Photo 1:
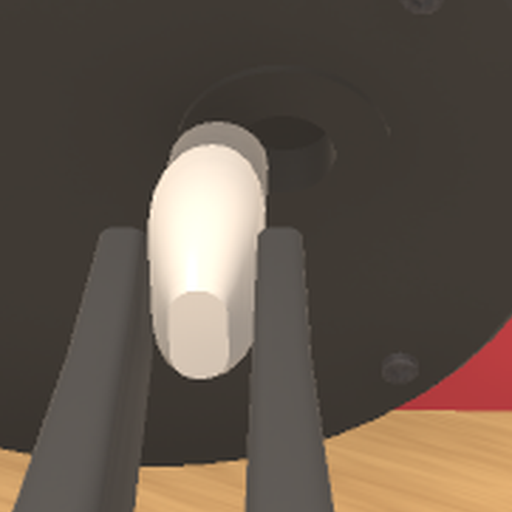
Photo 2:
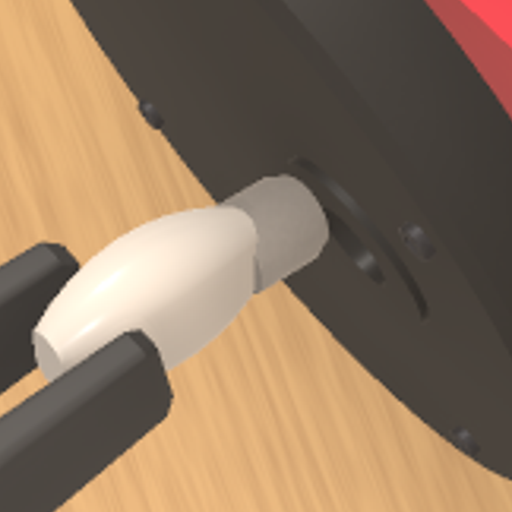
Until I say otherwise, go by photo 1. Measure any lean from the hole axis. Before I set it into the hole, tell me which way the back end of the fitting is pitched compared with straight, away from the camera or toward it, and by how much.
Toward the camera by 15°
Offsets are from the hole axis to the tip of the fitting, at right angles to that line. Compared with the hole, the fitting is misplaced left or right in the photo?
Left
